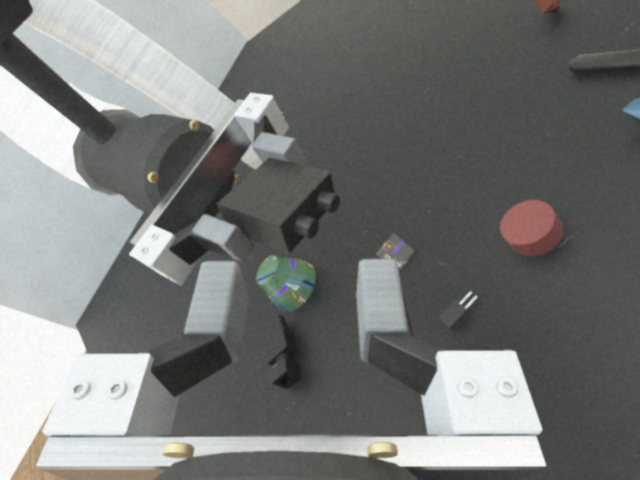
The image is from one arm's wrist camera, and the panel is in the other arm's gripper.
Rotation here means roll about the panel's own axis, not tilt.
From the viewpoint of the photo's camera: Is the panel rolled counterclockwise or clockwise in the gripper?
Clockwise

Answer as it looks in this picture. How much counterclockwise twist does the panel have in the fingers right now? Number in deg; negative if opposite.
-16

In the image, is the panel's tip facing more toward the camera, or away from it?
Toward

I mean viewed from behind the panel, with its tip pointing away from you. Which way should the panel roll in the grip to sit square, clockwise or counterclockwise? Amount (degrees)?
Clockwise, 16°
